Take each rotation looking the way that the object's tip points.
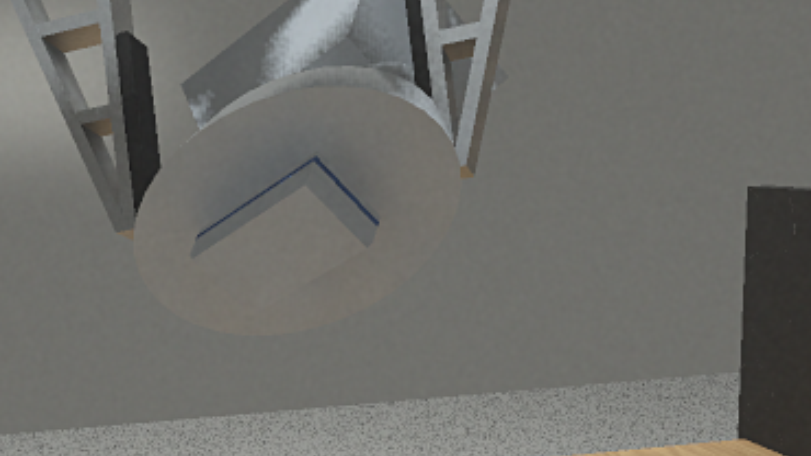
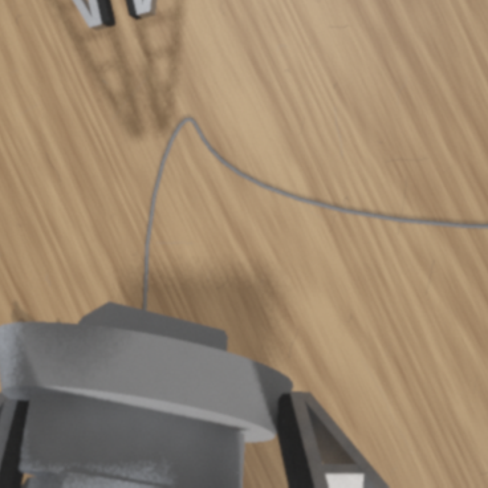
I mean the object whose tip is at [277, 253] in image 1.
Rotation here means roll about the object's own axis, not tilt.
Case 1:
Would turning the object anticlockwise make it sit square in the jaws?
Yes
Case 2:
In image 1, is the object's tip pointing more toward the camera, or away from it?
Toward
